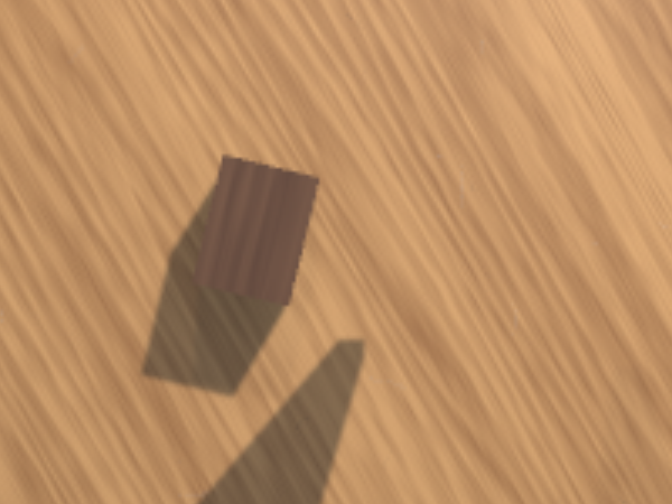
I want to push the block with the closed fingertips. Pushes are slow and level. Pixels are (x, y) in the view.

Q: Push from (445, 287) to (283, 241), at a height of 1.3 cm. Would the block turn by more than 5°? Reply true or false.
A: false
